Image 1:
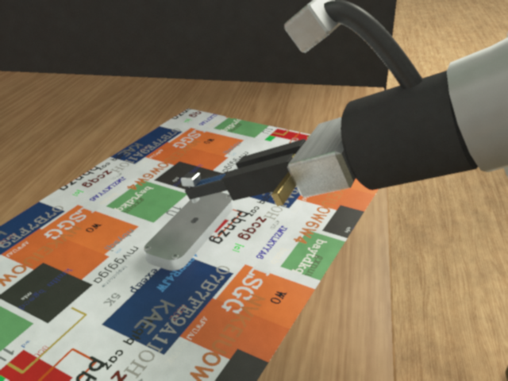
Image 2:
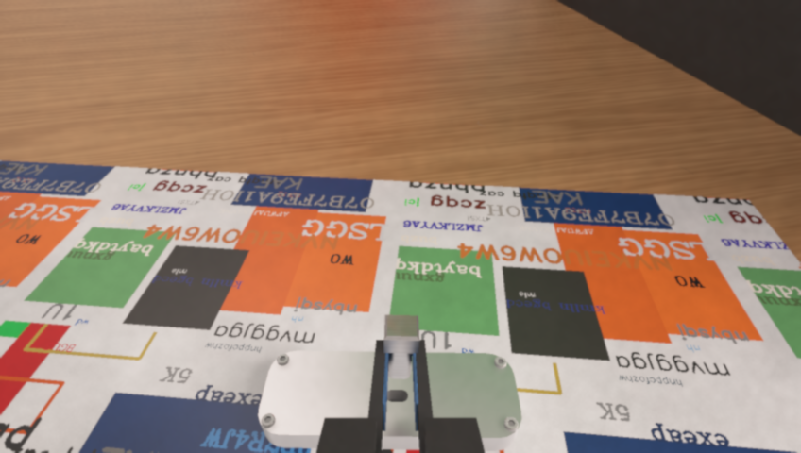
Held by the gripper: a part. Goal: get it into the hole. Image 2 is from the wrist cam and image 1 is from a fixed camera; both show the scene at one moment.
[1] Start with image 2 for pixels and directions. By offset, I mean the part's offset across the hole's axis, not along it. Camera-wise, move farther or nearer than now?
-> Farther
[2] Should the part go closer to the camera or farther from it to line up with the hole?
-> Farther
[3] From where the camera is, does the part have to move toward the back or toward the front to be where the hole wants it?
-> back
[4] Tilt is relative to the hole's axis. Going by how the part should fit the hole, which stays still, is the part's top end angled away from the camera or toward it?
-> The top end is angled 8 degrees away from the camera.
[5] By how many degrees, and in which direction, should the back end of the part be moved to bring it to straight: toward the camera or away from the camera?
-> 8°, toward the camera
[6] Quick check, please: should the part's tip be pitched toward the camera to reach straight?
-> No
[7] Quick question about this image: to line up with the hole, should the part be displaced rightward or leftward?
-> It should be displaced leftward.
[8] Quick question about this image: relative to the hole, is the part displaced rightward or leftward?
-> It's displaced rightward.
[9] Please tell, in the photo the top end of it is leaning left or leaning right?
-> right
